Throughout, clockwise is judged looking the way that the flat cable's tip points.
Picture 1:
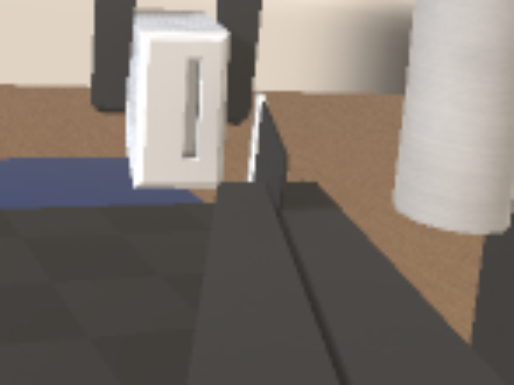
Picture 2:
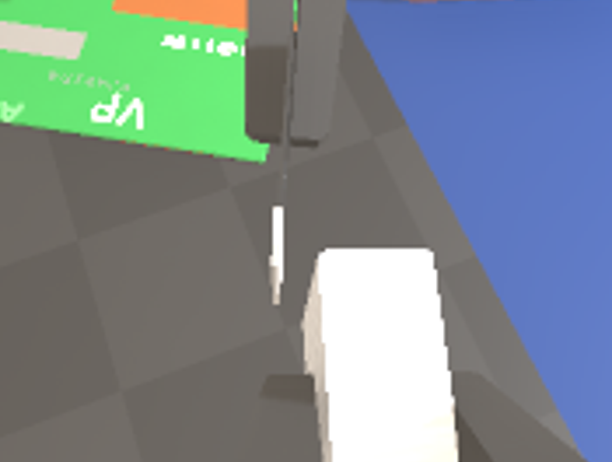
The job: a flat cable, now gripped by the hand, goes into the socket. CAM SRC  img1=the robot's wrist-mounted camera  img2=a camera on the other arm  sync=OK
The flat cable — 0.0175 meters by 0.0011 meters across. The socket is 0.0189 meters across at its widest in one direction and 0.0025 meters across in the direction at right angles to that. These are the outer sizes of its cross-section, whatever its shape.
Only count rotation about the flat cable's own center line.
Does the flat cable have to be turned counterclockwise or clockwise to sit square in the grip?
Counterclockwise
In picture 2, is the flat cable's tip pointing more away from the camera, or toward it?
Toward
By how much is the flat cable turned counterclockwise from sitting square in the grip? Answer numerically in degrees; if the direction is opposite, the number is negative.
-6
